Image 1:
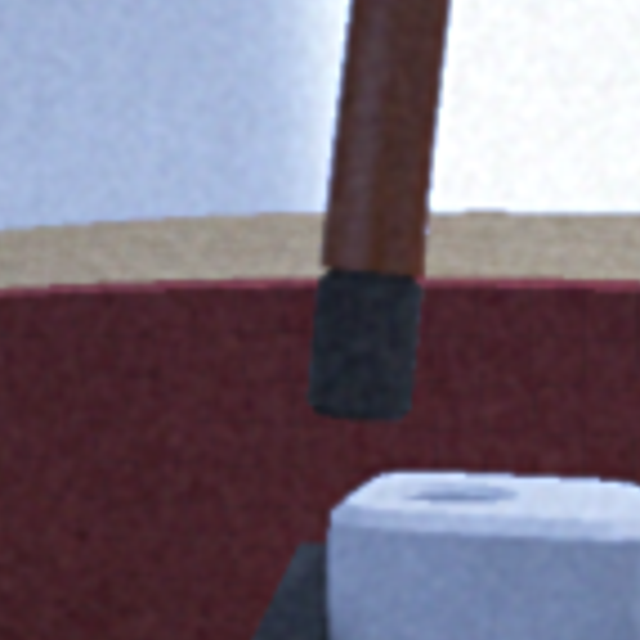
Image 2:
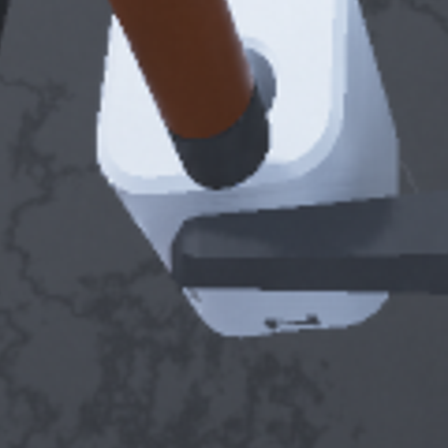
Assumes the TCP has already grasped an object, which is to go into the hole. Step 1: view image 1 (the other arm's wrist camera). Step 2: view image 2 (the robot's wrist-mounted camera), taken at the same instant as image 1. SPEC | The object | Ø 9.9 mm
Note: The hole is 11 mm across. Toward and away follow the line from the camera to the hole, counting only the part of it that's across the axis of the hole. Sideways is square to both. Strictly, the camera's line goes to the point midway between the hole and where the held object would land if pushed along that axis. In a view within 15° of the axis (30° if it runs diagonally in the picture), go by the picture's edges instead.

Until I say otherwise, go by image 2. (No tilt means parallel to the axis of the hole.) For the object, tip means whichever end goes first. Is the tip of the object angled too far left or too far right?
Too far left
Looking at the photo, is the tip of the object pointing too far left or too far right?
It's pointing too far left.
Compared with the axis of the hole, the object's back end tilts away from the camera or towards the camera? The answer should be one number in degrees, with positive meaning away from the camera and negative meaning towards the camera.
+3
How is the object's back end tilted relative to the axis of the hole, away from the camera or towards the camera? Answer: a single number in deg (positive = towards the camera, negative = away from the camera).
-3
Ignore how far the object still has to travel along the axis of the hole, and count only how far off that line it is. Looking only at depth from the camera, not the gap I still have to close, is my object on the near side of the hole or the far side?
It's on the near side.
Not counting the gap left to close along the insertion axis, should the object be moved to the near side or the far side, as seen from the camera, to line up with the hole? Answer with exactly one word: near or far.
far
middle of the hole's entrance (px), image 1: [452, 492]
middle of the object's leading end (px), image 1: [357, 416]
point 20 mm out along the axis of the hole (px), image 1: [459, 281]
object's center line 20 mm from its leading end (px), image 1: [378, 204]
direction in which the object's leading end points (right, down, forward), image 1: [-0.10, 0.97, 0.21]
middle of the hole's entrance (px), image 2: [228, 90]
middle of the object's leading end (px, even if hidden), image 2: [227, 146]
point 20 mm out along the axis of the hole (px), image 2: [194, 19]
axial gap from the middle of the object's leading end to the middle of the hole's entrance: 7 mm
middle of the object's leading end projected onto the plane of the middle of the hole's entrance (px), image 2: [238, 169]
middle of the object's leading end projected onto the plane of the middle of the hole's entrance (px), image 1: [356, 490]
